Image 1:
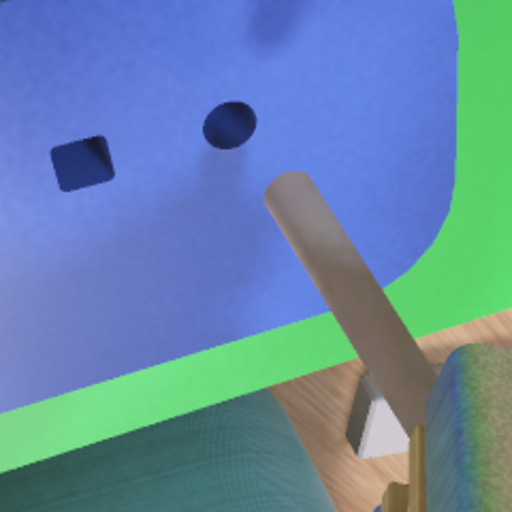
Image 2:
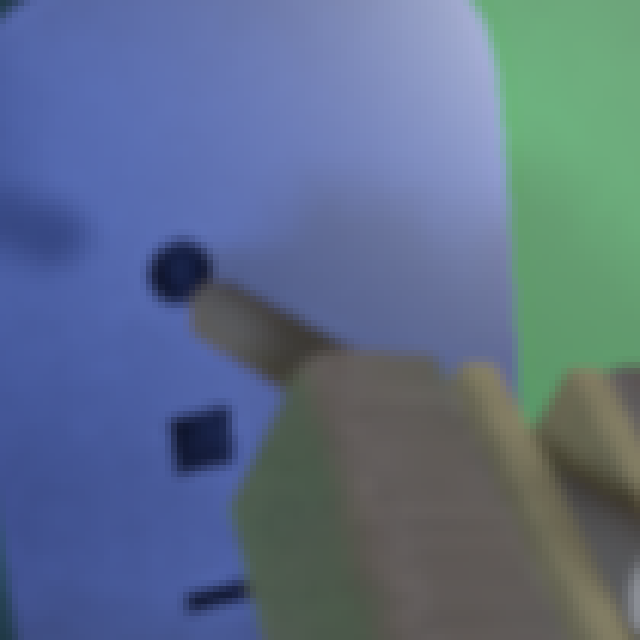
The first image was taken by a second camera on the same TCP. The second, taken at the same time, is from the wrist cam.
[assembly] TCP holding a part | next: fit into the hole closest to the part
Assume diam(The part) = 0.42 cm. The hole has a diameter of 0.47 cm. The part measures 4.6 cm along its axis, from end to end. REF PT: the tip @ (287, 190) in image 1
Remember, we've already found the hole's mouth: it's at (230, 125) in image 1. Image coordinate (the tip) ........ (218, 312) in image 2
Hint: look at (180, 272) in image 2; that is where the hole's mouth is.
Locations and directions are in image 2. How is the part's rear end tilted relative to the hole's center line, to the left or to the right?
right

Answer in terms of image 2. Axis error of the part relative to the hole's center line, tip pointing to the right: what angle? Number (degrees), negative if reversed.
-6

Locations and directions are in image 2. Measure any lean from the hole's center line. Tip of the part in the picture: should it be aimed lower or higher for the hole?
higher

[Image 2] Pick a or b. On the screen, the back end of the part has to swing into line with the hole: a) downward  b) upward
a

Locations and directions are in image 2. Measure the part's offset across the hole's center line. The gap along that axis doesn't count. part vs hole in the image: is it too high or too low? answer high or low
high

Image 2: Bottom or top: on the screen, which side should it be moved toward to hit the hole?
bottom

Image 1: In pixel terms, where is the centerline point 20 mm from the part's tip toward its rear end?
(404, 377)

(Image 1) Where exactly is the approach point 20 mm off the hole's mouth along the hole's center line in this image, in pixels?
(318, 279)

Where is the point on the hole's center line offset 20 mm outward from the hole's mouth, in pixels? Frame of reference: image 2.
(286, 384)

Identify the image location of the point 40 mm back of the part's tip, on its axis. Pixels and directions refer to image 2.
(594, 542)

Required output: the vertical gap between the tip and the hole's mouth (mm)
10.6 mm

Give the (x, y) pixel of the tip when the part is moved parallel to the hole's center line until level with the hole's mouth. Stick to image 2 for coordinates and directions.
(166, 258)

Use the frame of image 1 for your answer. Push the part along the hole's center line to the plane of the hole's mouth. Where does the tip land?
(242, 113)

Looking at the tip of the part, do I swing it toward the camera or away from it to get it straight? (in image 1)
Away
